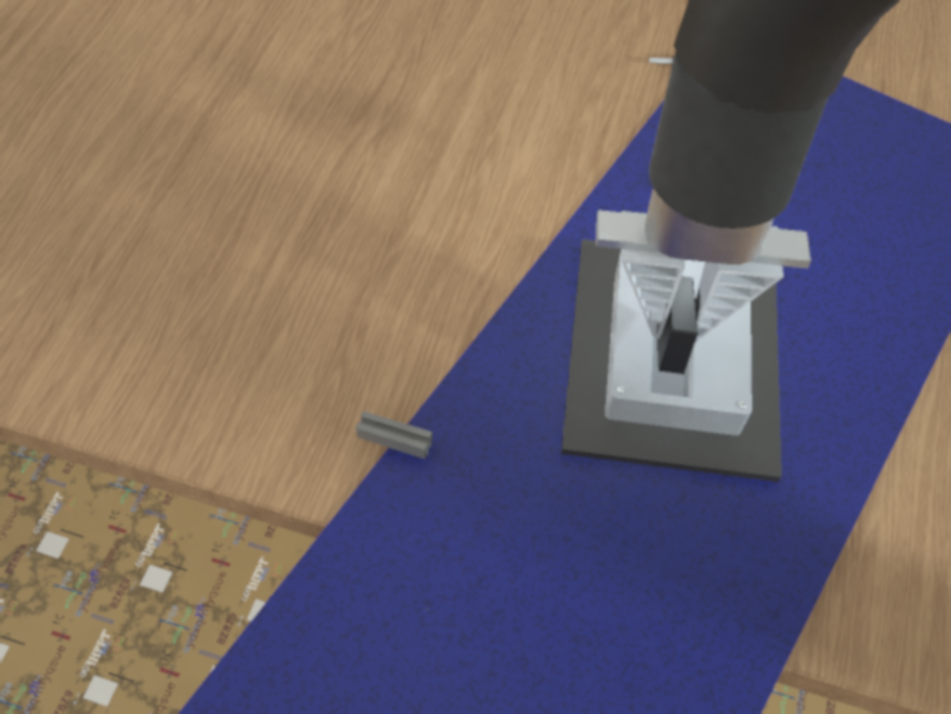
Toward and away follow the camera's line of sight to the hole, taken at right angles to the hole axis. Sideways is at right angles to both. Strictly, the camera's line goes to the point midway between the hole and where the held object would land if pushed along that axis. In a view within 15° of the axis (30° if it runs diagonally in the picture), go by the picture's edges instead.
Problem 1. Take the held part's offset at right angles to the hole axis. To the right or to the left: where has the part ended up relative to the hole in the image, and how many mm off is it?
To the left, 3.2 mm

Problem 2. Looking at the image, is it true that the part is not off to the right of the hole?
Yes

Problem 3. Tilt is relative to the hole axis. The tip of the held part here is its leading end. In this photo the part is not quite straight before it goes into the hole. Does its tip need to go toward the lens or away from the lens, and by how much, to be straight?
Away from the lens, 14°

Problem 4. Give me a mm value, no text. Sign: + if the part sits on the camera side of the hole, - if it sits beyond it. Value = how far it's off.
6.6

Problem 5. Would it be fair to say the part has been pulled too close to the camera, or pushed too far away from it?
pulled
